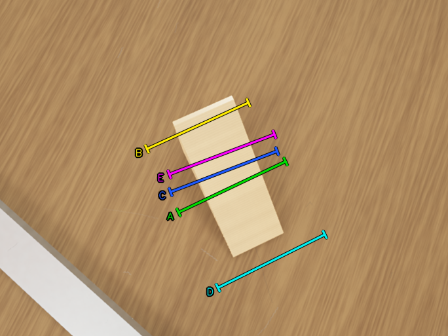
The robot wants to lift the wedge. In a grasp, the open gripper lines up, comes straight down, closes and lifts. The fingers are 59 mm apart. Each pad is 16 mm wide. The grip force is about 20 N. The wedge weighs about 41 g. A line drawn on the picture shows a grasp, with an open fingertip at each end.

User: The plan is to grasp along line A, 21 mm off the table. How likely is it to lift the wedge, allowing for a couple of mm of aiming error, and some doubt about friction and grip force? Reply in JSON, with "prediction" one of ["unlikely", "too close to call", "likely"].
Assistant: {"prediction": "likely"}
